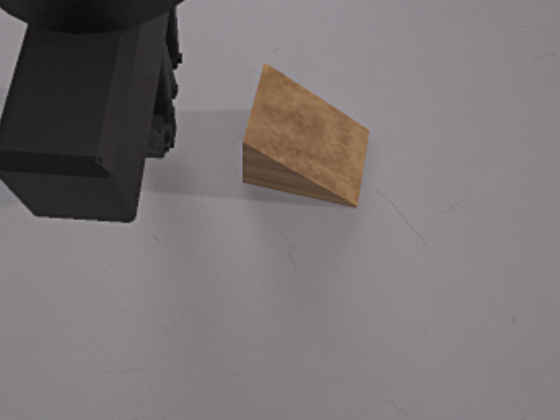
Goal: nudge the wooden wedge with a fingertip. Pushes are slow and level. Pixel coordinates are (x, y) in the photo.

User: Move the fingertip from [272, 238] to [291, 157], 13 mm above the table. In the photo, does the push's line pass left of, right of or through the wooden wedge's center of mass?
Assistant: Through it

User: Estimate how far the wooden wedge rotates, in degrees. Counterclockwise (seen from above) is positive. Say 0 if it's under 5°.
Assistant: 0
